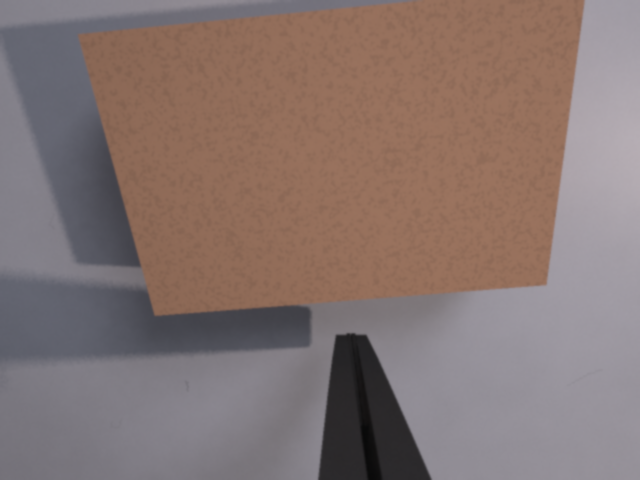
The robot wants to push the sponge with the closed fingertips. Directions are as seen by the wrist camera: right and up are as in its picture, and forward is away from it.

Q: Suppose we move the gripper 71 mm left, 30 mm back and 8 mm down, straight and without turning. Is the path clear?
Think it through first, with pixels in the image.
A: Path of the gripper's tip: [349, 353] to [47, 429]
Height above the table: 13 mm to 44 mm
Nothing is in the way.
Answer: Yes.

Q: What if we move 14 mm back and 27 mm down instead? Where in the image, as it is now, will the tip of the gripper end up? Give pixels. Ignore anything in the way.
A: [354, 470]

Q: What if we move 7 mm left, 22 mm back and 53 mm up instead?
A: [328, 166]
